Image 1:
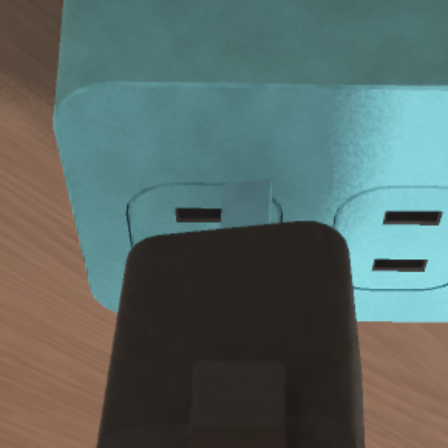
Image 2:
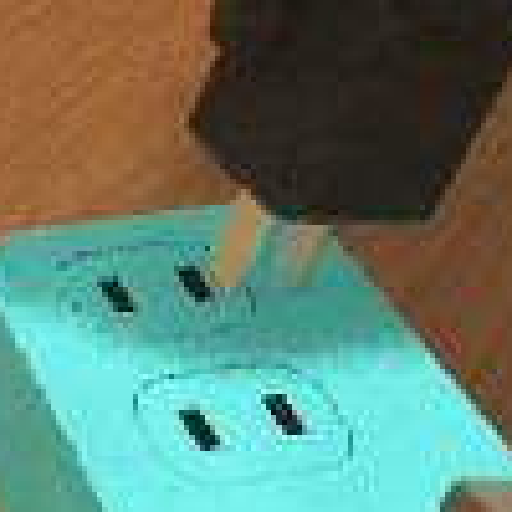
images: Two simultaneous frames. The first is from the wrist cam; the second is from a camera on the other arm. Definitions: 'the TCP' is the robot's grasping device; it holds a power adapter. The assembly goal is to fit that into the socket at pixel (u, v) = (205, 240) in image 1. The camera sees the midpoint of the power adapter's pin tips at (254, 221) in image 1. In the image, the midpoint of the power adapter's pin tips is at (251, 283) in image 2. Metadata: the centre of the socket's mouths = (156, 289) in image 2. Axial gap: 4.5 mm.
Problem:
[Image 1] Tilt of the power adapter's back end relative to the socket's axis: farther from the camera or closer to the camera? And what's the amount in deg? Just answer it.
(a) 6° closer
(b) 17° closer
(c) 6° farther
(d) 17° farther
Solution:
b
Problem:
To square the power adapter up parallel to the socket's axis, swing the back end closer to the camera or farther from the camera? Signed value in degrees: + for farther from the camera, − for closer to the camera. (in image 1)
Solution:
17
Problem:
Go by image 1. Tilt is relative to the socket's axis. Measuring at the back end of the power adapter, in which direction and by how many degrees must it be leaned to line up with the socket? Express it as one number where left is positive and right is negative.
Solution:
-2°
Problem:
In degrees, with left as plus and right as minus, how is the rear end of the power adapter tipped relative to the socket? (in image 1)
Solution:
+2°
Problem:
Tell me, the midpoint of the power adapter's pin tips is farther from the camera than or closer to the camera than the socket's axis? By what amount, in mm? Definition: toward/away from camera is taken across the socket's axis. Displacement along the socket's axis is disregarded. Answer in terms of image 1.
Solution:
closer, 12 mm
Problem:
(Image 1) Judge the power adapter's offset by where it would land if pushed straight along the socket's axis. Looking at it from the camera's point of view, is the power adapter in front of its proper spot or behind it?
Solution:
front
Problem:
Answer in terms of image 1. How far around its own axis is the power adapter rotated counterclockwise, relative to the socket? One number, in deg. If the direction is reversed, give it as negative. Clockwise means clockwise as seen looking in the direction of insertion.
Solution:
10
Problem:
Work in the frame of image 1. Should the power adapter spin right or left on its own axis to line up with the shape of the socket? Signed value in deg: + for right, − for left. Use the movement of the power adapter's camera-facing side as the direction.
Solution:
10
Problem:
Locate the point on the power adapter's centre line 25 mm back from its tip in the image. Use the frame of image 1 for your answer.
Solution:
(248, 351)
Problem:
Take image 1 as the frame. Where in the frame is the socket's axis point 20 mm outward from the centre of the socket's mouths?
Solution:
(202, 359)
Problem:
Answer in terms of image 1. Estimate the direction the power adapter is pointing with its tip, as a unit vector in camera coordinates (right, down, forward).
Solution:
[0.04, -0.78, 0.62]
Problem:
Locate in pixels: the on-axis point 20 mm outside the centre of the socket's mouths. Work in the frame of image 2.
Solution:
(174, 180)
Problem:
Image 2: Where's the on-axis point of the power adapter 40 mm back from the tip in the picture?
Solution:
(369, 45)
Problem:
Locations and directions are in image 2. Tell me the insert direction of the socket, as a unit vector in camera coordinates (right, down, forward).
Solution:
[-0.02, 0.82, 0.58]
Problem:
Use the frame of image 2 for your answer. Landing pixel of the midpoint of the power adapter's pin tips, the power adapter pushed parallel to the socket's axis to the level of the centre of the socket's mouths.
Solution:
(246, 307)
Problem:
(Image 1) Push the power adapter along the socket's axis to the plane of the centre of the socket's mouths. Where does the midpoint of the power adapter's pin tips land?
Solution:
(254, 194)
